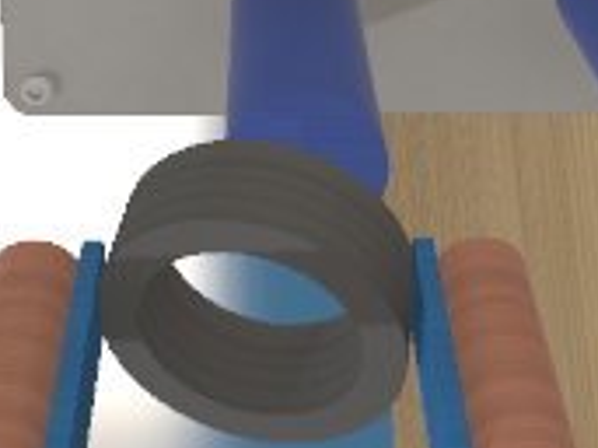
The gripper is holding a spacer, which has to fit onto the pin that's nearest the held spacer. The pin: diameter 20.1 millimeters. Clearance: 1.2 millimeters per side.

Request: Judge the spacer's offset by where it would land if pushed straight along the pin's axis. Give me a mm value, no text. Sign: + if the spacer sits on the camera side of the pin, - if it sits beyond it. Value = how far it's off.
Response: 2.2
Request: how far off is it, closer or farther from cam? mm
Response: closer, 2.2 mm
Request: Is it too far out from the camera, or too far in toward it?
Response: Too far in toward the camera, 2.2 mm.
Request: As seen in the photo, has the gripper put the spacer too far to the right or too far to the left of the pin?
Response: It has put it too far to the left.
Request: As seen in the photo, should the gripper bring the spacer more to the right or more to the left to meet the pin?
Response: It should bring it more to the right.
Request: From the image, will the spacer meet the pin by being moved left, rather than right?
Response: No
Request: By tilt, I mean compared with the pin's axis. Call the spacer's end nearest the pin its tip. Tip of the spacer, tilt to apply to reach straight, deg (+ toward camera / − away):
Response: -14°
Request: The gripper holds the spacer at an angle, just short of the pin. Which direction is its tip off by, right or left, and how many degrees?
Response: Right, 12 degrees
